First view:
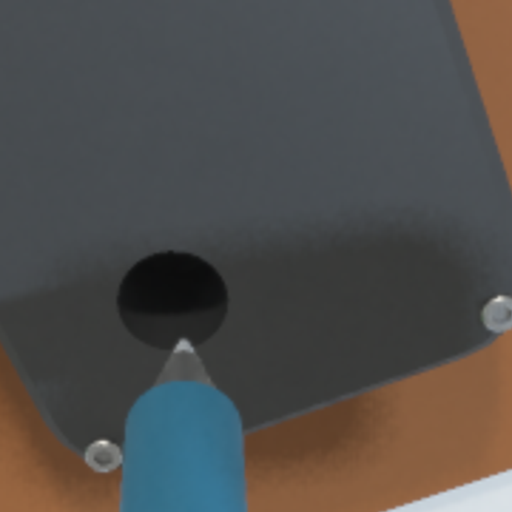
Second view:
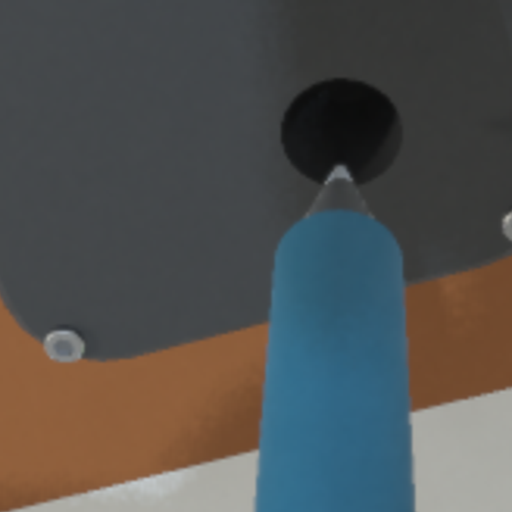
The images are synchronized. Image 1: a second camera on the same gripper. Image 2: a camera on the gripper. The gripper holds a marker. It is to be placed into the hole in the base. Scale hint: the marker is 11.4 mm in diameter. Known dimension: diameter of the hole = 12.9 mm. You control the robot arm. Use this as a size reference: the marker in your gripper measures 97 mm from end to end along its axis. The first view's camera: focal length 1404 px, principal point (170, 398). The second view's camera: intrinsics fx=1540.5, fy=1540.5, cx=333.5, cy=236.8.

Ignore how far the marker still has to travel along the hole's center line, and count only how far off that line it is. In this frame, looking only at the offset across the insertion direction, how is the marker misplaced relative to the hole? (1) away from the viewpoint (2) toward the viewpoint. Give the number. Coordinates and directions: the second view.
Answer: 2

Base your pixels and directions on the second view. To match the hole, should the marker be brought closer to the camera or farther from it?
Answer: Farther
